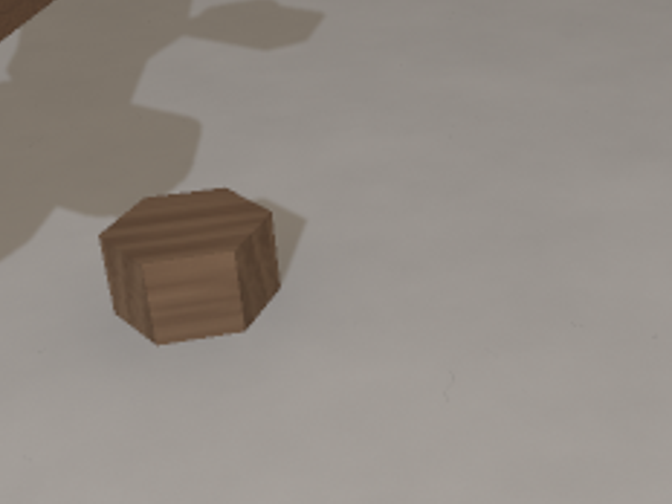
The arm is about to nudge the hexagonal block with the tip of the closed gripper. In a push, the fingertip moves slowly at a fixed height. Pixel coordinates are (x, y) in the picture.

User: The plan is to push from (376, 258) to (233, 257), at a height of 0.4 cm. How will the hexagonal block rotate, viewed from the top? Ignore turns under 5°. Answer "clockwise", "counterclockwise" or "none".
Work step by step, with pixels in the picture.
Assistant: In the picture, it goes mostly left.
The center of mass is at (192, 262). Projected to the push's height, it's at (197, 289).
The push's line passes above the center of mass.
Pushing left, above the center of mass, turns it counterclockwise.
Answer: counterclockwise
